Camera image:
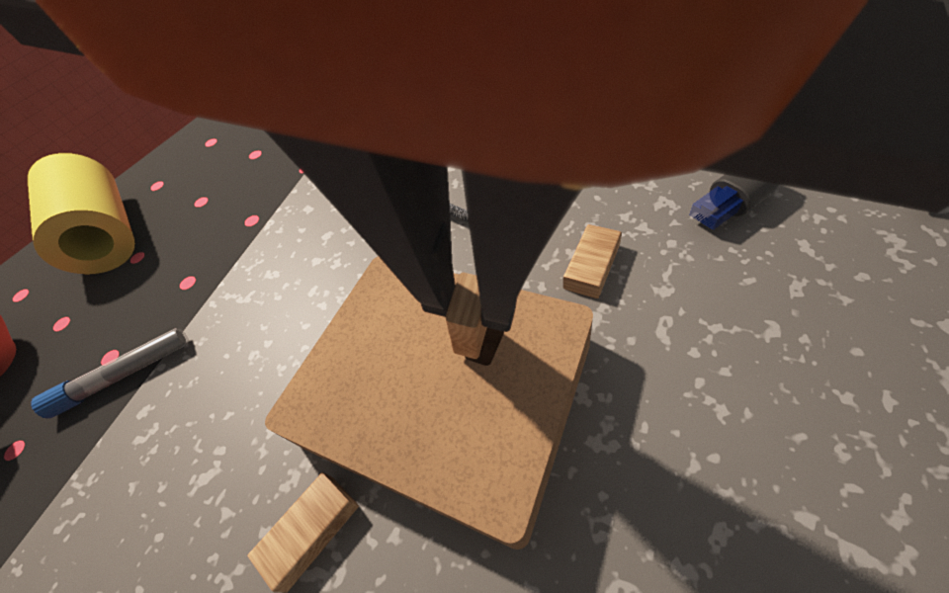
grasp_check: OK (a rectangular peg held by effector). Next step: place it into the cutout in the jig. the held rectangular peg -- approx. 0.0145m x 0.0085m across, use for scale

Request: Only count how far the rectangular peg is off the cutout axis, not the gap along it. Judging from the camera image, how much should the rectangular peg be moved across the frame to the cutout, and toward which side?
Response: 3.6 mm toward the right

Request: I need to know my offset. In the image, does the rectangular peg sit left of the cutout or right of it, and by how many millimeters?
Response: Left of it, 3.6 mm

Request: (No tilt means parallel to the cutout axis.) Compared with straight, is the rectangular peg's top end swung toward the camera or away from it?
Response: The top end is swung toward the camera.

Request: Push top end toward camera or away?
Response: away

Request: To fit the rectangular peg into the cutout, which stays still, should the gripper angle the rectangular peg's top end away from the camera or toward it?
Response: Angle the top end 13 degrees away from the camera.

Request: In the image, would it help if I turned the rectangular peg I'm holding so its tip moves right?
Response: Yes

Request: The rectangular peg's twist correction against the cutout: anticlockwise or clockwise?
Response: The twist correction is clockwise.

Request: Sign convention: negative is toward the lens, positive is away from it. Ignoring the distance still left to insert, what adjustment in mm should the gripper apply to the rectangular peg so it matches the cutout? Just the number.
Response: -2.0
